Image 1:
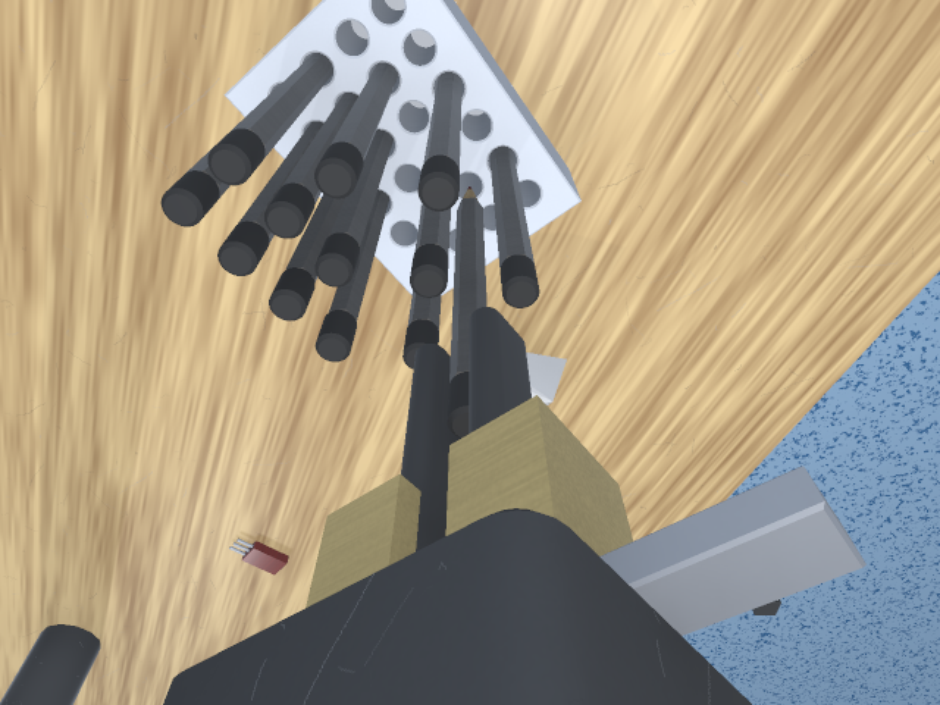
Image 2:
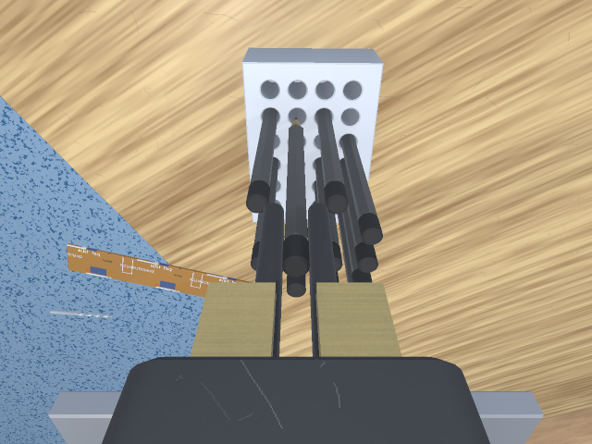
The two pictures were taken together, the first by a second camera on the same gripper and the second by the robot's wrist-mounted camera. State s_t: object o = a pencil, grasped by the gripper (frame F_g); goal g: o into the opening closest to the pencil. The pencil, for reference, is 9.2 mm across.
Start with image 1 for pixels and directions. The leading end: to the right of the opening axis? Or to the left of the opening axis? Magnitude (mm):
Right, 1 mm
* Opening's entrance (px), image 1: [468, 186]
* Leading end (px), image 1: [469, 187]
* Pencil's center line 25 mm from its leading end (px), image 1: [469, 213]
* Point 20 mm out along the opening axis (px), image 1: [468, 207]
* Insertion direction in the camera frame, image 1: [0.00, -0.57, 0.82]
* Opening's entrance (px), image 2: [297, 117]
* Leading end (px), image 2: [295, 118]
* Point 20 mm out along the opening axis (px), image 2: [297, 130]
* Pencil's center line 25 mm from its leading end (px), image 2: [295, 134]
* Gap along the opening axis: 2 mm
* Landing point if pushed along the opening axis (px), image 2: [296, 117]
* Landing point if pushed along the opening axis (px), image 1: [469, 185]
